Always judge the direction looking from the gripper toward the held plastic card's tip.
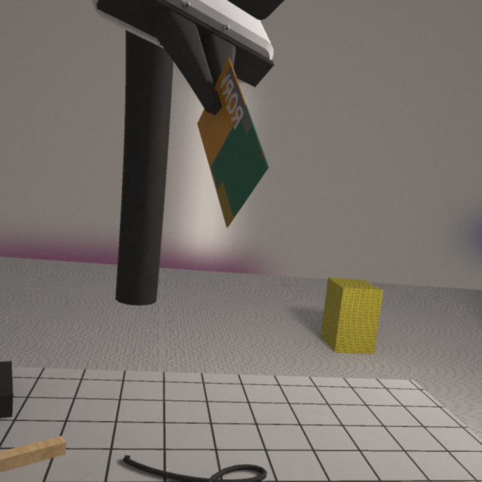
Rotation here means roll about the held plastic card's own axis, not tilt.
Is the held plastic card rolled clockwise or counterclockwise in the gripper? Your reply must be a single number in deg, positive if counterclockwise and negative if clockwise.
-14
